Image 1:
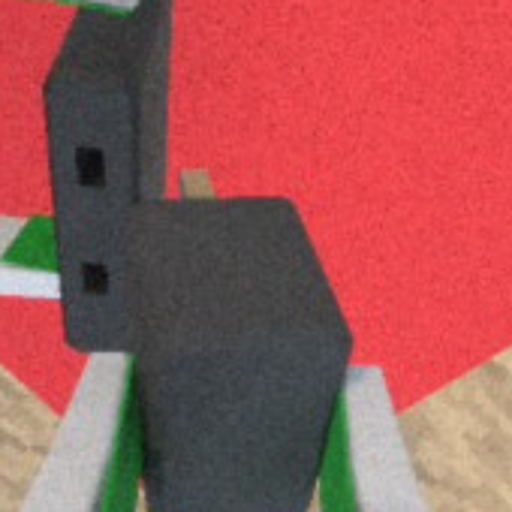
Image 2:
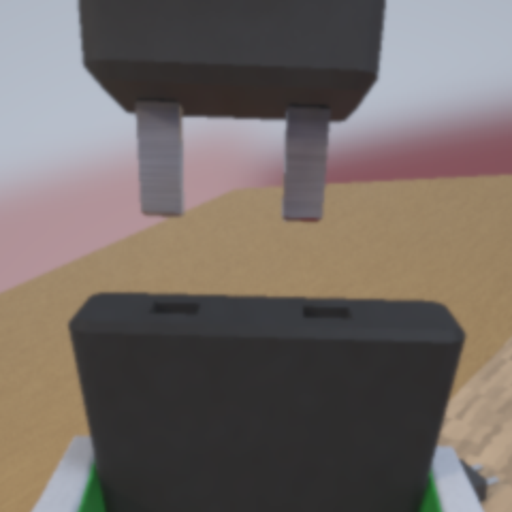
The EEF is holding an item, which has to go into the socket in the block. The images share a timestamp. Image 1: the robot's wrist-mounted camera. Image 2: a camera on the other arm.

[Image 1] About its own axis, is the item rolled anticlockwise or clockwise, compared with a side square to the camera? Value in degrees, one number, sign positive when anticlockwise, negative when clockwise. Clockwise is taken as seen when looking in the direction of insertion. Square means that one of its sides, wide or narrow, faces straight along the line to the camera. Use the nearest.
-15
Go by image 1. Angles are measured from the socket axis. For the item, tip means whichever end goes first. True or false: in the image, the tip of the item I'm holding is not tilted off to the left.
False
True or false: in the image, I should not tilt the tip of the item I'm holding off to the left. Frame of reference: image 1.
True
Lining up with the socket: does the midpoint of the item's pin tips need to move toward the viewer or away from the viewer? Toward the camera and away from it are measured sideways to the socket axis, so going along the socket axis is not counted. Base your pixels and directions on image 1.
Away
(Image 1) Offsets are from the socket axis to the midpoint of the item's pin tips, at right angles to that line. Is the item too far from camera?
No
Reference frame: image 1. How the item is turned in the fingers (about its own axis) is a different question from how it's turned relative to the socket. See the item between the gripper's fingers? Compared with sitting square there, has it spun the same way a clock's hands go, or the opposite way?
It has spun the same way as a clock's hands, by 3°.
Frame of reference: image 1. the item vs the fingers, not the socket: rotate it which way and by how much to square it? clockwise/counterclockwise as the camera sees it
counterclockwise, 3°
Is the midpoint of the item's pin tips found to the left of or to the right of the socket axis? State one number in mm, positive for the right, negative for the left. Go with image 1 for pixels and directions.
16.2
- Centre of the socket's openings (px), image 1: (92, 226)
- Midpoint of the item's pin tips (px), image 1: (188, 247)
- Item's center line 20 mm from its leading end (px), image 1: (210, 328)
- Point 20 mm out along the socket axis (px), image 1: (72, 298)
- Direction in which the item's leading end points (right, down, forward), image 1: [-0.20, -0.76, 0.62]
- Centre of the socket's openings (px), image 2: (250, 310)
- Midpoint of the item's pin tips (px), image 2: (232, 219)
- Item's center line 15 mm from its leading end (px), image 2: (233, 104)
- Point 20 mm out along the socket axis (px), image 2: (252, 144)
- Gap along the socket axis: 8.5 mm
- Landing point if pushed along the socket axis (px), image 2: (232, 275)
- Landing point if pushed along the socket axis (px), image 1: (192, 219)
